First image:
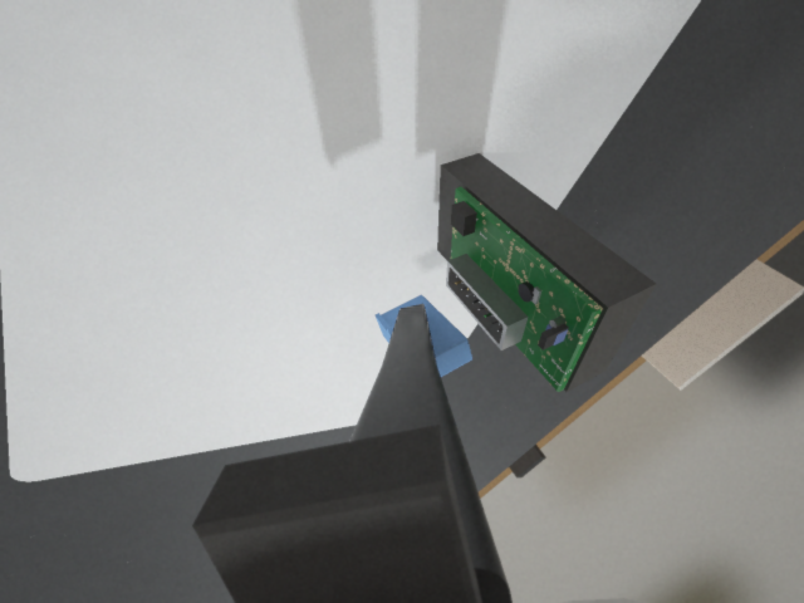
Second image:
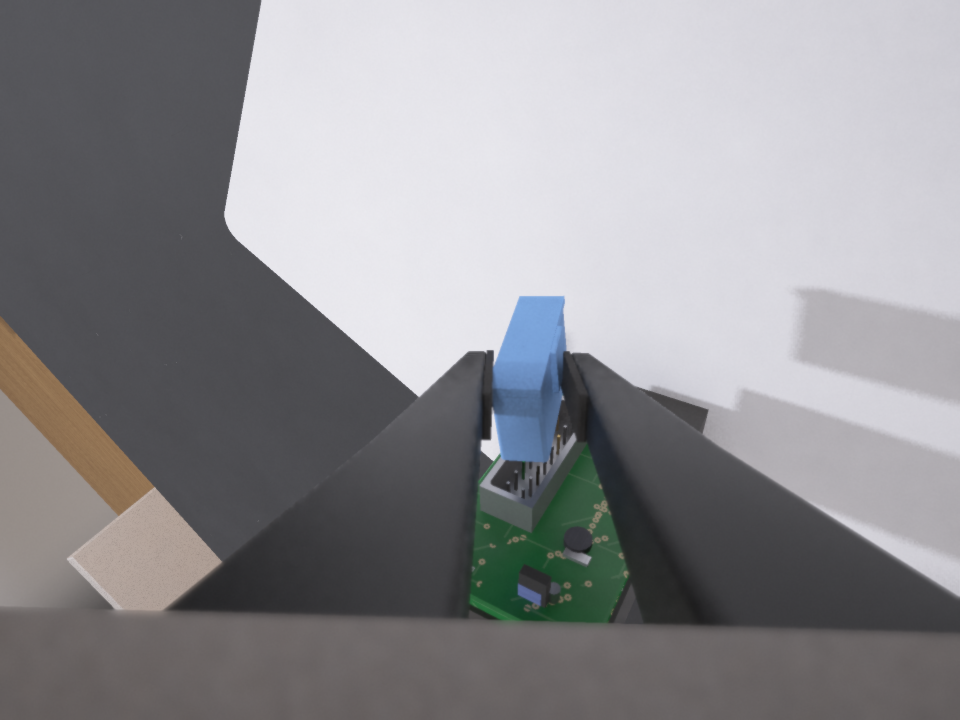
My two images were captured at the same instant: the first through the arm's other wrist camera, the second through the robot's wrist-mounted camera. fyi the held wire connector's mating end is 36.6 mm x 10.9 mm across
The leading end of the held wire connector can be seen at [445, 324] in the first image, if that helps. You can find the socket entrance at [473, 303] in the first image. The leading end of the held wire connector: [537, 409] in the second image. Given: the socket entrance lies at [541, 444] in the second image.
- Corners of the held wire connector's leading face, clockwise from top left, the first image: [421, 293], [467, 337], [473, 360], [427, 313]
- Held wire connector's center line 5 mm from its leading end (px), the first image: [434, 330]
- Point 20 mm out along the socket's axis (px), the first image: [429, 322]
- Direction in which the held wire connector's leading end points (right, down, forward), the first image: [0.88, -0.44, 0.19]
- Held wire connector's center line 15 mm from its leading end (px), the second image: [531, 359]
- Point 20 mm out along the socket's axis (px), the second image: [544, 386]
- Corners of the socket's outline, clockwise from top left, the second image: [552, 396], [589, 409], [529, 501], [488, 483]
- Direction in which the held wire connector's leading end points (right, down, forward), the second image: [0.14, 0.82, 0.56]
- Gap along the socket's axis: 15.3 mm
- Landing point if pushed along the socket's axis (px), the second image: [535, 453]
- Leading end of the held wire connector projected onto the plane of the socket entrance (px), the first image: [478, 309]
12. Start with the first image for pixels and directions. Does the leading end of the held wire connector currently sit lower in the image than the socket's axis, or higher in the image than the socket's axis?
Lower
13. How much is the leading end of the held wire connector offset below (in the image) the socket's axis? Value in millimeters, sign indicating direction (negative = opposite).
+2.9
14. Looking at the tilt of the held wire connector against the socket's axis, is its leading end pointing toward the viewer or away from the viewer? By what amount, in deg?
6° toward
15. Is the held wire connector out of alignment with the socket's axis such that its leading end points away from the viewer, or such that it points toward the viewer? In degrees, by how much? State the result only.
6° toward
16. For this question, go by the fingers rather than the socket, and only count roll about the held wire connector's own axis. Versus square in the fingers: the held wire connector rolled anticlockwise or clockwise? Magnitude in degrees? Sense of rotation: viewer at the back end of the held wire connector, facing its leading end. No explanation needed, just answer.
12° clockwise
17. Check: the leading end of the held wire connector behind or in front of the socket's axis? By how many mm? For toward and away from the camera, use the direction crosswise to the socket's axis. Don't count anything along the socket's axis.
2.2 mm in front
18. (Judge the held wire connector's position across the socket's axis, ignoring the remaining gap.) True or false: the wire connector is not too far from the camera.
True
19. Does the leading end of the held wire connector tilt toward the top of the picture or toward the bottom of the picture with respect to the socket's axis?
Up
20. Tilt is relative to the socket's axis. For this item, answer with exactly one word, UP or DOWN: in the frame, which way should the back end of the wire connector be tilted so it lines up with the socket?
UP
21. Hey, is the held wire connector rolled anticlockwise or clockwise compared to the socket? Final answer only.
Anticlockwise
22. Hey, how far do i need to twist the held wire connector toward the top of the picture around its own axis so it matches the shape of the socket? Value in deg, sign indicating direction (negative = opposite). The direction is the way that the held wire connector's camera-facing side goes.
-17
